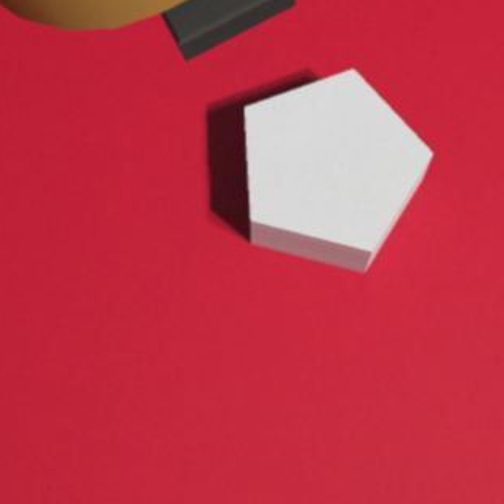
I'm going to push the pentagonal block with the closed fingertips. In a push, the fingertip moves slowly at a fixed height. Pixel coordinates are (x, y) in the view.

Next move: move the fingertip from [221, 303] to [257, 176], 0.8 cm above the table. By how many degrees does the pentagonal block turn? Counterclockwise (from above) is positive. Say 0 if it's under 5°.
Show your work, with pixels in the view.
In the view, it goes mostly up.
The center of mass is at [328, 172].
The push's line passes left of the center of mass.
Pushing up, left of the center of mass, turns it clockwise.
Answer: -26
